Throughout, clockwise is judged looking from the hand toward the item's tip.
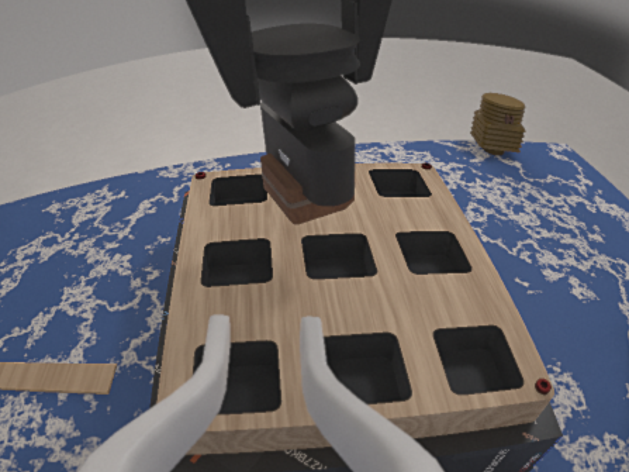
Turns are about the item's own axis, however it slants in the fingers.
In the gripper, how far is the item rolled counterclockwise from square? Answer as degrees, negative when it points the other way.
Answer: 0
